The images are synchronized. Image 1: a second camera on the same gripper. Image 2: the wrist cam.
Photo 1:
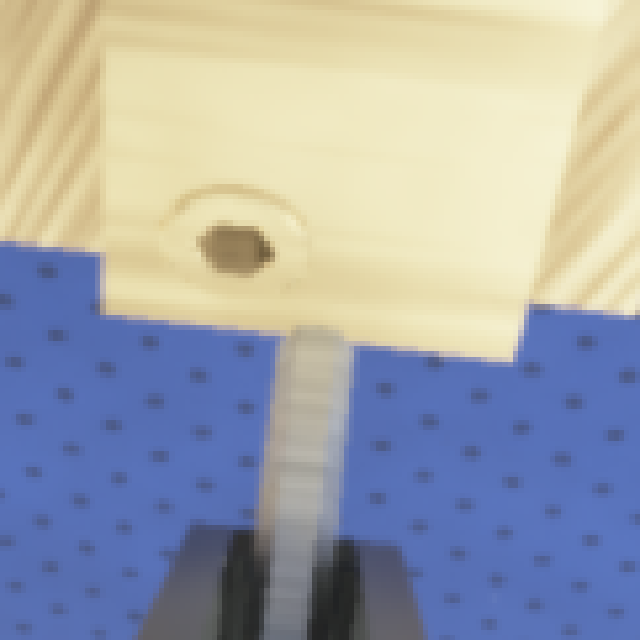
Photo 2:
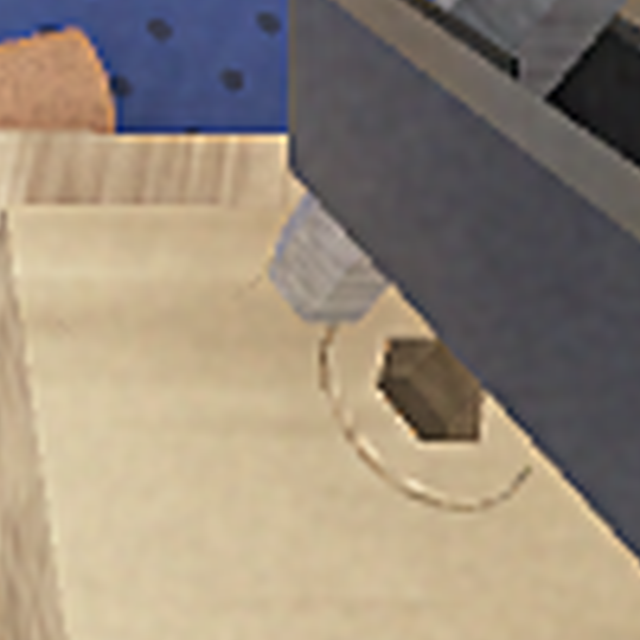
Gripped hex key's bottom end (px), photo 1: (316,344)
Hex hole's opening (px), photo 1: (234,251)
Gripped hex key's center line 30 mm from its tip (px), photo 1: (288,595)
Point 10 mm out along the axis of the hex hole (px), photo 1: (223,327)
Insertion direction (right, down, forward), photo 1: [0.10, -0.81, 0.58]
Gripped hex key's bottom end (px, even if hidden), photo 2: (316,279)
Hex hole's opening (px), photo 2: (433,386)
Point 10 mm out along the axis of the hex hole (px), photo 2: (480,338)
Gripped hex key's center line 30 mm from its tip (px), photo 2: (454,92)
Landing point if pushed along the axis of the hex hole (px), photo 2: (292,312)
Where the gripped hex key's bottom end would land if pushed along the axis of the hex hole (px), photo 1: (321,296)

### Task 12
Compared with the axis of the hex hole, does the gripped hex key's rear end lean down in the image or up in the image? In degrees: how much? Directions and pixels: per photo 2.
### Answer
Down, 0.4°

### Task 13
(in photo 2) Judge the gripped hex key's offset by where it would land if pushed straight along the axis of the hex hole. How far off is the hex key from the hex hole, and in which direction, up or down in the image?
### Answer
5 mm up

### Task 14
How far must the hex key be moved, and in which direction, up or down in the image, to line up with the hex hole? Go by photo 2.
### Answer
5 mm down

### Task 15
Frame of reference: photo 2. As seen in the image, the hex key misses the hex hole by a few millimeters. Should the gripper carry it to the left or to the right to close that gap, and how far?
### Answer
To the right, 9 mm

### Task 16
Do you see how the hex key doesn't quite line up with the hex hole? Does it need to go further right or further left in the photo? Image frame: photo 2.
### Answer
It needs to go further right.

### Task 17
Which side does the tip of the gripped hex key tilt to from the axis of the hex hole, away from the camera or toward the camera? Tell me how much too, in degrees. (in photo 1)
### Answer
Away, 0.4°
